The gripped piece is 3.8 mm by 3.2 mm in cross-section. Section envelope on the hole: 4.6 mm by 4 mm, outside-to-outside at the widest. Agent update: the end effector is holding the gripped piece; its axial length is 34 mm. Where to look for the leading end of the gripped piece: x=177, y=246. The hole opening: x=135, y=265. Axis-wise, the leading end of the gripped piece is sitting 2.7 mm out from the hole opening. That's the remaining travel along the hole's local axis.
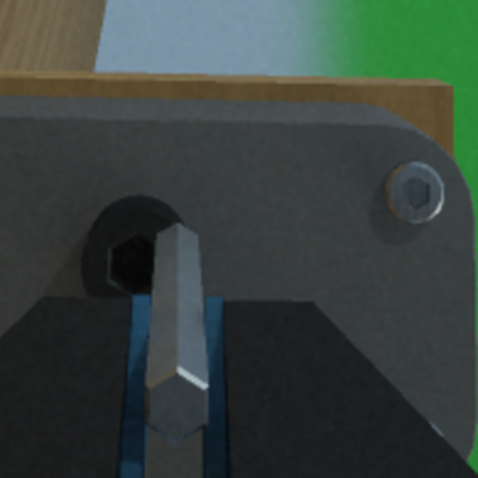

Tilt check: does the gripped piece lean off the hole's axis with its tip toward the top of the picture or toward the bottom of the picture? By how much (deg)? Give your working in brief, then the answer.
Tip at x=177, y=246
30 mm back along its center line: x=176, y=381
If it were straight, that would be at x=172, y=375
The difference has a component of 5.9 px toward the bottom of the picture
At about 19.9 px/mm, that's 5.9 / 19.9 = 0.3 mm
Its rear end leans asin(0.3 / 30) = 1° that way, so its tip points toward the top of the picture
=> up, 1 deg
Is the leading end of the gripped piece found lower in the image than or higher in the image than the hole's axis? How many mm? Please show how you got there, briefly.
Tip at x=177, y=246, hole at x=135, y=265
Gap along the axis ≈ 2.7 mm
Pushed straight in, it lands at x=177, y=239
Its miss has a component of 26.1 px toward the top of the picture
Scale that way ≈ 13.05 px/mm
Offset = 26.1 / 13.05 = 2.0 mm
=> higher, 2.0 mm
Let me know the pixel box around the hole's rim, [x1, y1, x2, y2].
[110, 237, 160, 293]
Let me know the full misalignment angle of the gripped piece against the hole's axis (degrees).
1 deg
